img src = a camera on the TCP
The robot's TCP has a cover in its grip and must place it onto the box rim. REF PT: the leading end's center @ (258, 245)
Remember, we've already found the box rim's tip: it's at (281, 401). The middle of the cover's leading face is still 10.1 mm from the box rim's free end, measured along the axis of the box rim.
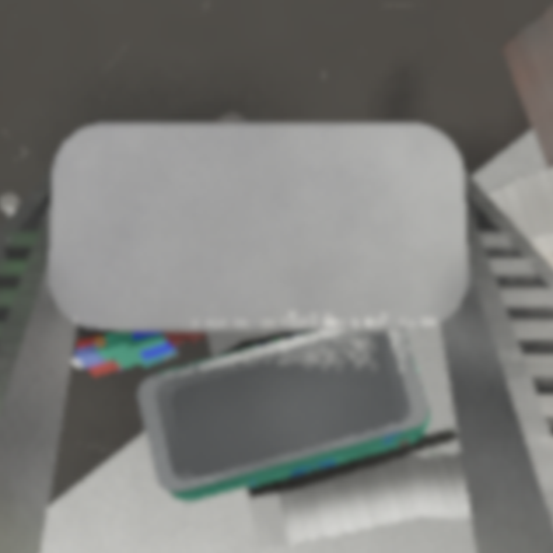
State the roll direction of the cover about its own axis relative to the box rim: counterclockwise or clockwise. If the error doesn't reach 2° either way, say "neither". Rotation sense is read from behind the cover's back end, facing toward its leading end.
clockwise
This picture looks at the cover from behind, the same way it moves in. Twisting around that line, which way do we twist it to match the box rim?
Counterclockwise.
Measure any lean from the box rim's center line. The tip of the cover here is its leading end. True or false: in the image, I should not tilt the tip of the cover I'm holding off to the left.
True
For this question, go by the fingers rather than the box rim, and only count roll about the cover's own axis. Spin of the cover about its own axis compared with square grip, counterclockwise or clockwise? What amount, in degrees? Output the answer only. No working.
0°
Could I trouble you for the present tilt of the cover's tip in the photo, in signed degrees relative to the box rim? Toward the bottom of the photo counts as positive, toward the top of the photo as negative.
-6°
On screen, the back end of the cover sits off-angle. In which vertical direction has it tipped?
Down
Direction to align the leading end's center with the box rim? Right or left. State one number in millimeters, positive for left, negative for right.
-2.3
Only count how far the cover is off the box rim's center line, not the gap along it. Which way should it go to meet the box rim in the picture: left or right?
Right
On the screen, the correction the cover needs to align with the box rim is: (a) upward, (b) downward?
(b) downward
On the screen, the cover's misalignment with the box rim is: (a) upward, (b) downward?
(a) upward
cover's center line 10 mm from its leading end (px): (258, 234)
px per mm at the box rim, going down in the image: 8.4
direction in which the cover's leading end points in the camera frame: [0.00, 0.18, 0.98]
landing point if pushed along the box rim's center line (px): (263, 262)
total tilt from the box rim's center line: 7°
